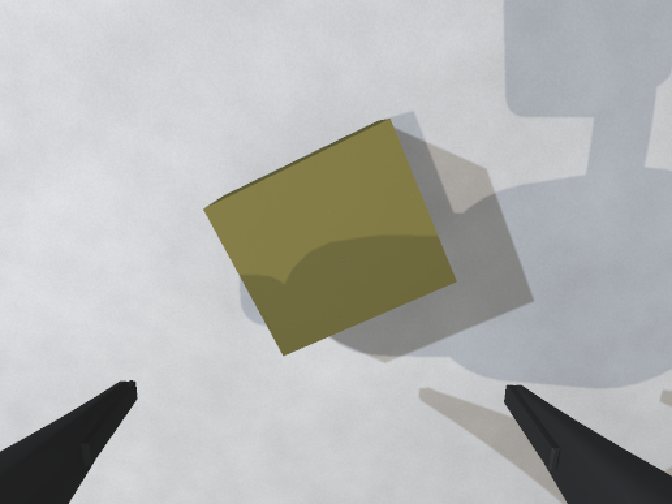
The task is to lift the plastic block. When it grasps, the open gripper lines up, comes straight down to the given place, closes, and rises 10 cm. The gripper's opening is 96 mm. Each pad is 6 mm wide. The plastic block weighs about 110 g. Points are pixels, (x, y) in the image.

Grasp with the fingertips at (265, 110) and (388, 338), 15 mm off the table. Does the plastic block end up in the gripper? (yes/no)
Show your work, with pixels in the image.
Way in: clear.
The fingers overlap it by 18 mm from their tips.
Width at the pads: 57 mm
Once gripped, the pads press on it head-on.
Weight: about 110 g
Center of mass: (331, 235), 0 mm horizontally from the middle of where it's gripped
The pads can hold that.
Answer: yes
